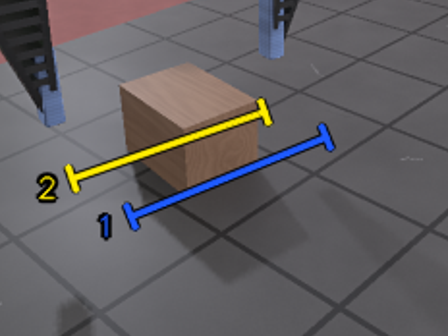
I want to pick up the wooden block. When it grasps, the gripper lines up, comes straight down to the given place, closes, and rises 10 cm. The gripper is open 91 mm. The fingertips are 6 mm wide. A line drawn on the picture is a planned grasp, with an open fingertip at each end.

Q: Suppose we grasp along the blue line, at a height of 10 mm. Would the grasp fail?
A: Yes
